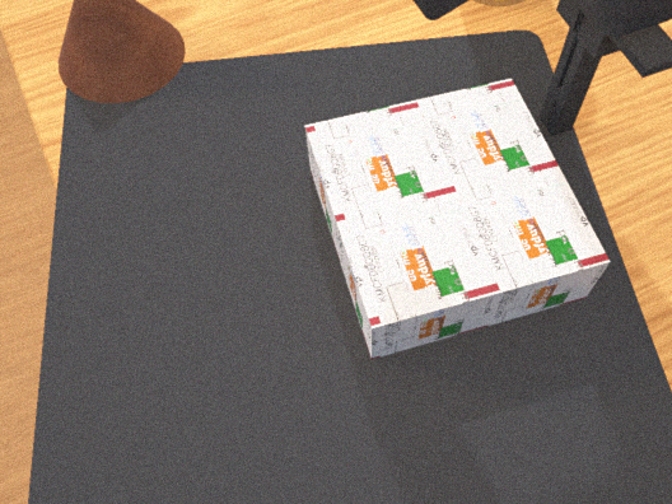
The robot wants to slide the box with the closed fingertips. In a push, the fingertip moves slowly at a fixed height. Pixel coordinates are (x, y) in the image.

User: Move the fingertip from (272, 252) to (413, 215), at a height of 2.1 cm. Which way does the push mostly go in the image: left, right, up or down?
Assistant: right

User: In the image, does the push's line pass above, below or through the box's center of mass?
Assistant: Through it

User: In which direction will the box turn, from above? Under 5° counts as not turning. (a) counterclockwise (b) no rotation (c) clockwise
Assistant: b
